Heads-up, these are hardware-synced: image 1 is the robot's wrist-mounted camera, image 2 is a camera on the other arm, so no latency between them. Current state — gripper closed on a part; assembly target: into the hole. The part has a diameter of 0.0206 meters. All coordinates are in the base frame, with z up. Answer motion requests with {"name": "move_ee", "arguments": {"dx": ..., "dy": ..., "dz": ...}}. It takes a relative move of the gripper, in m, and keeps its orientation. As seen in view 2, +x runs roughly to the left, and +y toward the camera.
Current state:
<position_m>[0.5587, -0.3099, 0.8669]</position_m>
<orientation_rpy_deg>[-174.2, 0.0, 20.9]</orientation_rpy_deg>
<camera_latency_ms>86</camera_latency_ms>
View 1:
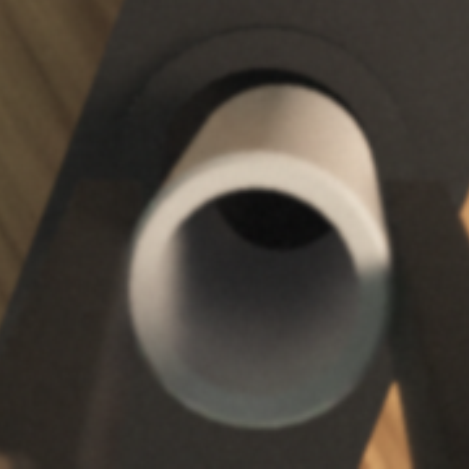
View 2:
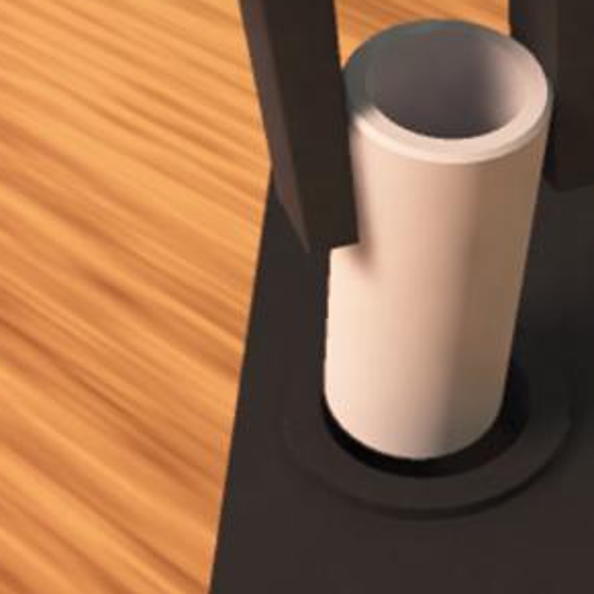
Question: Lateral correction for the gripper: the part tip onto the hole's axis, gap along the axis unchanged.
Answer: {"name": "move_ee", "arguments": {"dx": -0.0013, "dy": -0.0012, "dz": 0.0000}}
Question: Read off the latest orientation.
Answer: [-174.2, 0.0, 20.9]
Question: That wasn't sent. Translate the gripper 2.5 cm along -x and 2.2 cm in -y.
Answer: {"name": "move_ee", "arguments": {"dx": -0.0250, "dy": -0.0220, "dz": 0.0000}}
